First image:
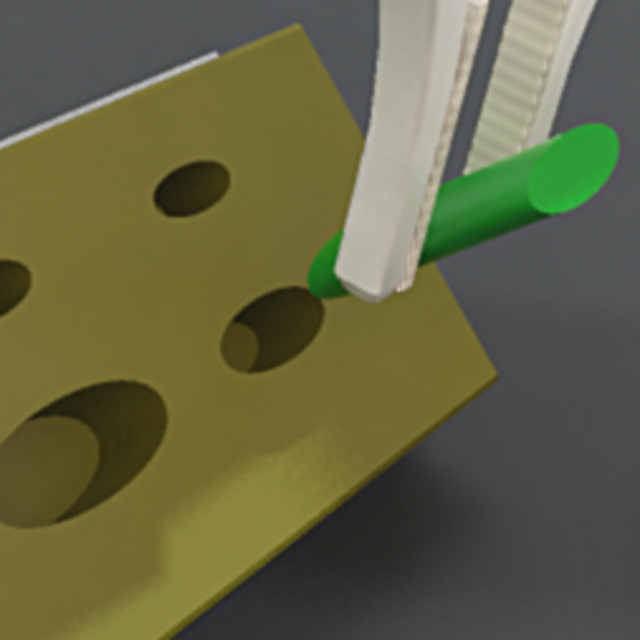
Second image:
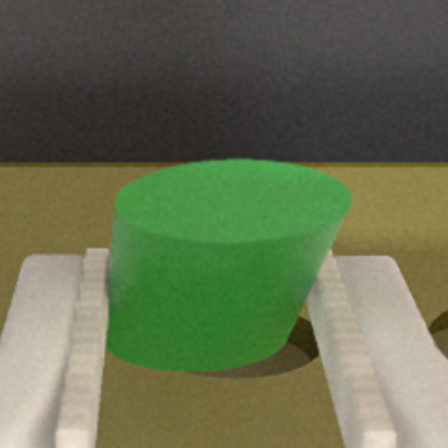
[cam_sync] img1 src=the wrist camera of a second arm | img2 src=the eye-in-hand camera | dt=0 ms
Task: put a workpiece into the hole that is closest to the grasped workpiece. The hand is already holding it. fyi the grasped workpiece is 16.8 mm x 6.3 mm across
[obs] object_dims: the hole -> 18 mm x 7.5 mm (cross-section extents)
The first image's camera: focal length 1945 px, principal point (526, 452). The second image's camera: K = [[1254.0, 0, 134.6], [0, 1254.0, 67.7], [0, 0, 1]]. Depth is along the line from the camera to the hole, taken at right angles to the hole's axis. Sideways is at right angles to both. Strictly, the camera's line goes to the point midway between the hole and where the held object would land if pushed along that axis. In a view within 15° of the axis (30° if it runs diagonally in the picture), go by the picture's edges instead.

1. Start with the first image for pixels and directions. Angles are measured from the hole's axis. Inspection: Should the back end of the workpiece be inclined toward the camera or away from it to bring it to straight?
The back end should be inclined 4° away from the camera.
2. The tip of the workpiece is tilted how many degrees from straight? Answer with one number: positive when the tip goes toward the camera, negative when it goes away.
-4°
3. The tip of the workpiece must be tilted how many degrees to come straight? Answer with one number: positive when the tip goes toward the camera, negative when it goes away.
+4°
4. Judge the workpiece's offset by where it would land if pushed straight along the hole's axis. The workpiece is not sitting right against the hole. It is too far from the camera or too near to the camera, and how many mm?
Too far from the camera, by 4 mm.
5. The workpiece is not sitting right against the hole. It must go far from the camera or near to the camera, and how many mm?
Near to the camera, by 4 mm.
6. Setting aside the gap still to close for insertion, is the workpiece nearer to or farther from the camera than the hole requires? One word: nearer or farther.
farther
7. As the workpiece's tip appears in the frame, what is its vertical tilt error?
Tip tilted up
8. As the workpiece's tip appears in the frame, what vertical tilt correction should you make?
Tip tilted down
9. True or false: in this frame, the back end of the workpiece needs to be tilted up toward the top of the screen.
True
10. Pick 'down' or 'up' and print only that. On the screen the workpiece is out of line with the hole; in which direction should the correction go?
down
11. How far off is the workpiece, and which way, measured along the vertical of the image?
3 mm toward the top
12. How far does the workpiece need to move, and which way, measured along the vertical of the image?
3 mm toward the bottom
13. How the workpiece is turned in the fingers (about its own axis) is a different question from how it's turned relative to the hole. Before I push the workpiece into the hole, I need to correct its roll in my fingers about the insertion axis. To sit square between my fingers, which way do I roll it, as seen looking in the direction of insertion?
Clockwise
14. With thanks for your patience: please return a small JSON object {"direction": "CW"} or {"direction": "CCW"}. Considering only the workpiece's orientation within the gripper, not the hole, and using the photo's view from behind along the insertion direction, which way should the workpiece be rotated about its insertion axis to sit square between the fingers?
{"direction": "CW"}
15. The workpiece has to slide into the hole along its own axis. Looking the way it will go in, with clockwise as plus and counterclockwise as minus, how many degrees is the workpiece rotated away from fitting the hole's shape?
-3°
